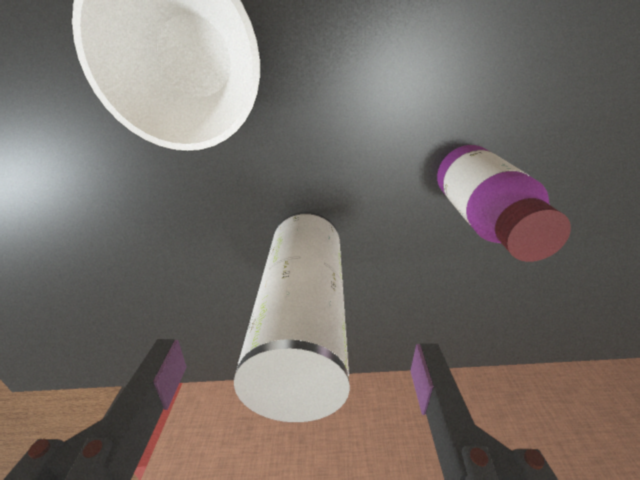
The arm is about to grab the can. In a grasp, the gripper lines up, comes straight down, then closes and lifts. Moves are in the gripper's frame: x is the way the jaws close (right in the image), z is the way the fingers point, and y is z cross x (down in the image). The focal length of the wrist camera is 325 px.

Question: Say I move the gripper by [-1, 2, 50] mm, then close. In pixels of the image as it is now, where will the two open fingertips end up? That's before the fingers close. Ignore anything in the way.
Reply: [217, 282] and [389, 284]

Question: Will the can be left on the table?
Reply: Yes.
